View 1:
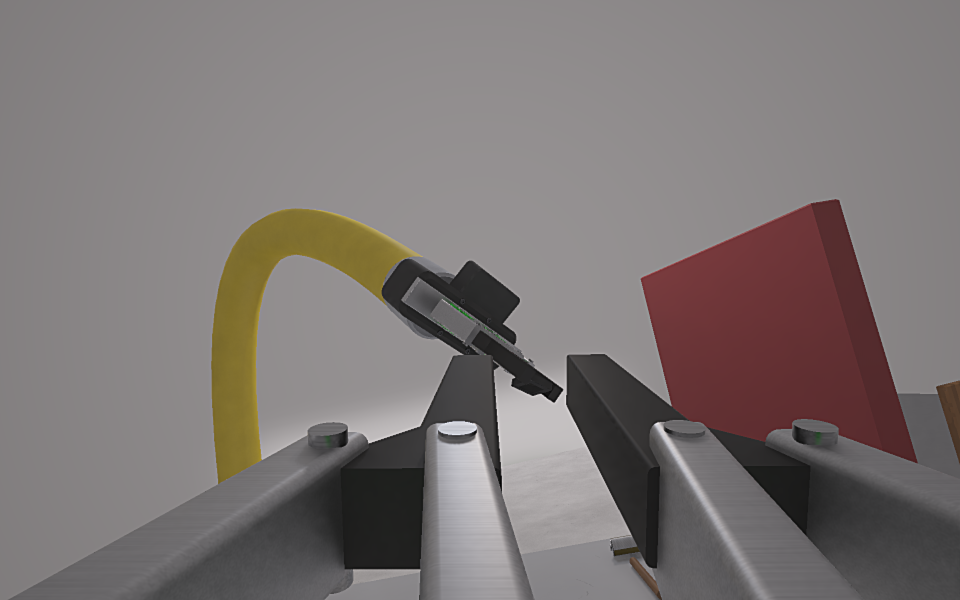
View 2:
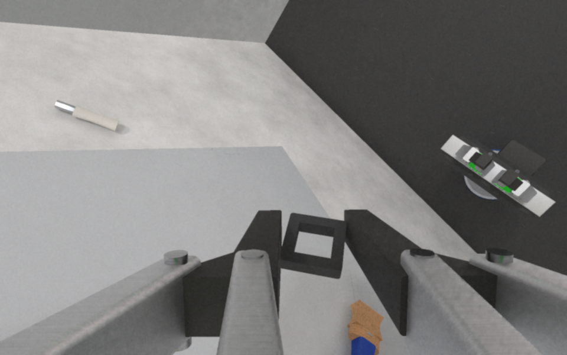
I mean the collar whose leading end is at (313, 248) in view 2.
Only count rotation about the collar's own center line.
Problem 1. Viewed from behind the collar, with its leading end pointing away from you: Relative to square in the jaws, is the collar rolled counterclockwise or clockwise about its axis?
clockwise

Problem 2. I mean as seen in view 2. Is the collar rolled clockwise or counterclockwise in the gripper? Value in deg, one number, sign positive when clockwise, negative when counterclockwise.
12

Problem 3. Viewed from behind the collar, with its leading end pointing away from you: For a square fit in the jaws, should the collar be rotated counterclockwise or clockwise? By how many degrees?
12° counterclockwise
